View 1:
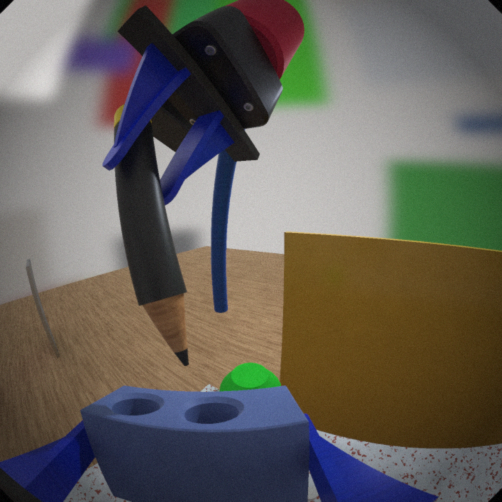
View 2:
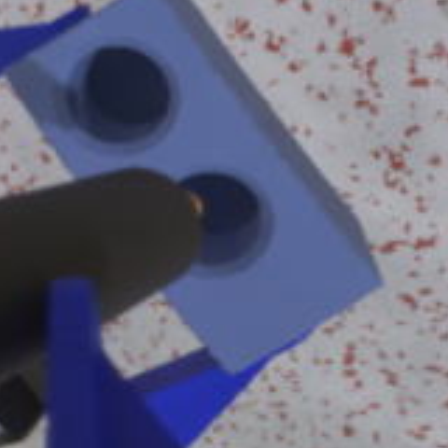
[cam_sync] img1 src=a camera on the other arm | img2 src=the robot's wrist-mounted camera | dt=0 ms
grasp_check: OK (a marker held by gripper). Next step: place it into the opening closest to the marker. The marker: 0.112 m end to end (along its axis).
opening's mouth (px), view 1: (210, 408)
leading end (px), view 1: (186, 365)
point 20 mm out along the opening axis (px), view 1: (204, 355)
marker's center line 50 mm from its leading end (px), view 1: (146, 231)
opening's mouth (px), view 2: (208, 222)
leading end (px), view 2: (197, 202)
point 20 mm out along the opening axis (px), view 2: (201, 258)
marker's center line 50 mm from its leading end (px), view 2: (50, 264)
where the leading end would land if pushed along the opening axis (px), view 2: (203, 178)
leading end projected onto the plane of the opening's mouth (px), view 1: (191, 403)
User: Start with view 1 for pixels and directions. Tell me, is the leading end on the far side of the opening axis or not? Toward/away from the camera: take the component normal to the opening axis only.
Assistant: yes
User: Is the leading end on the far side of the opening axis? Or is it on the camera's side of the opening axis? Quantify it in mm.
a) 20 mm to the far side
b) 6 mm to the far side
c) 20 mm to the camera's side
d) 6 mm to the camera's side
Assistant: b
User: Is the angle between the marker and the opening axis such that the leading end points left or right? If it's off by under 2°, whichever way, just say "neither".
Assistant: right
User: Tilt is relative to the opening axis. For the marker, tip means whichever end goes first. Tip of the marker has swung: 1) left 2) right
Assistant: 2
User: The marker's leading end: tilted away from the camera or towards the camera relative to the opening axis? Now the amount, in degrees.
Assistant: away, 5°
